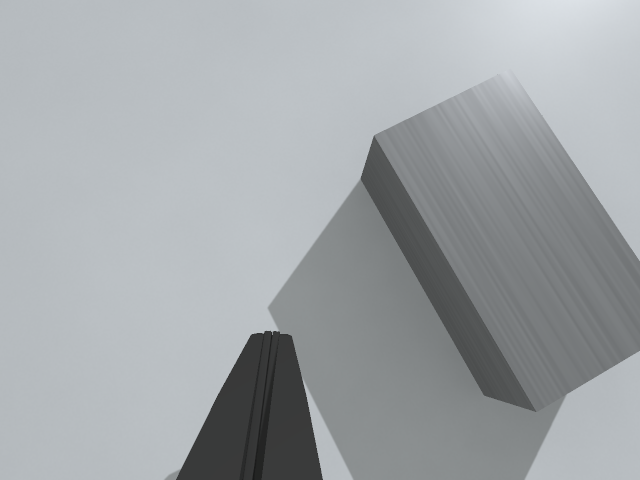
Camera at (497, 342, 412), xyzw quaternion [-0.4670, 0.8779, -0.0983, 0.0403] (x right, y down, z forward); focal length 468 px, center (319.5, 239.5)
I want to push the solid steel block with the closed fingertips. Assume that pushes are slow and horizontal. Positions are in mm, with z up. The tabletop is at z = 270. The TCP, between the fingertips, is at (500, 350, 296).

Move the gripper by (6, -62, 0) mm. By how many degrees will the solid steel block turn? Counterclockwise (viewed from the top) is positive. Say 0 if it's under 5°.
-21

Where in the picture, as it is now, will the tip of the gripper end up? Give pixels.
(461, 190)

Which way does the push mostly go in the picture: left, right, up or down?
right

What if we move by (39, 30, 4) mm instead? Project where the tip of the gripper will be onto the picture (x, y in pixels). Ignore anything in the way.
(77, 280)

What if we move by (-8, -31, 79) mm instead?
(571, 227)

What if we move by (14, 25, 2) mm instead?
(149, 360)

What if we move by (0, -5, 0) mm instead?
(290, 335)

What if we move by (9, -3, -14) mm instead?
(268, 314)
